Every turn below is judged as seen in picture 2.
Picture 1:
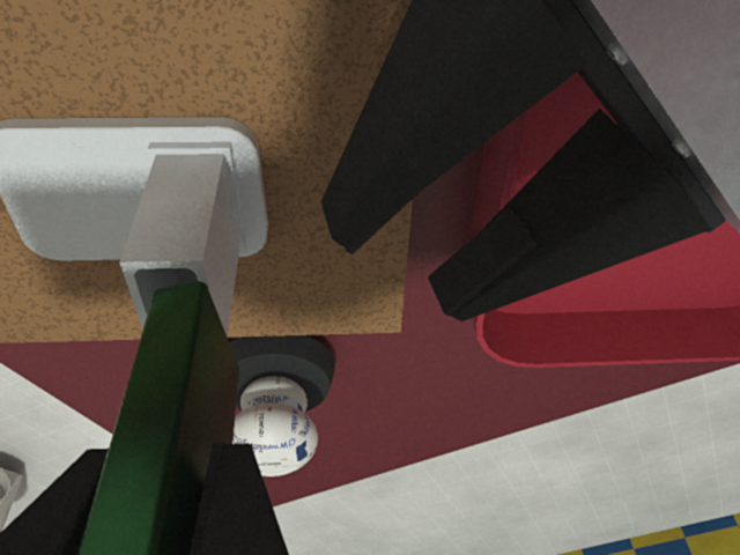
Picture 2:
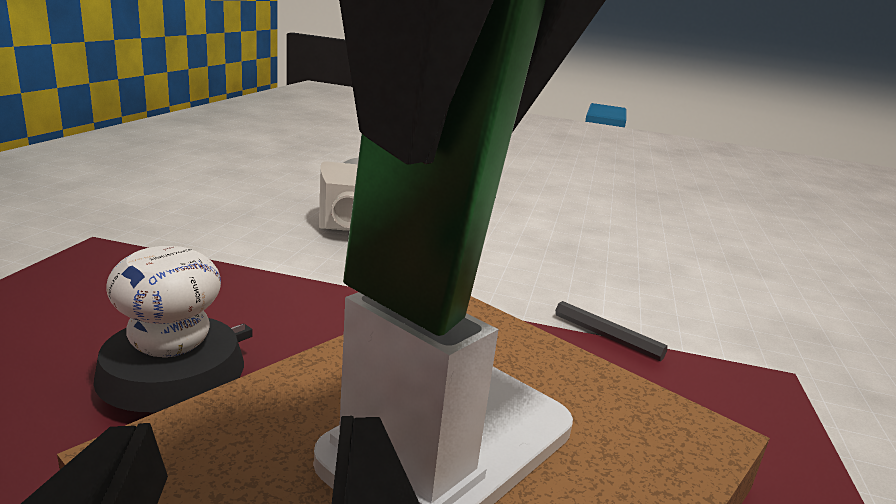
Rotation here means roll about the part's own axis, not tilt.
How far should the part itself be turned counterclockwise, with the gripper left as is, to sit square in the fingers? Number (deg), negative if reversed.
-10
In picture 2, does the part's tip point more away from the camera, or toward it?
away
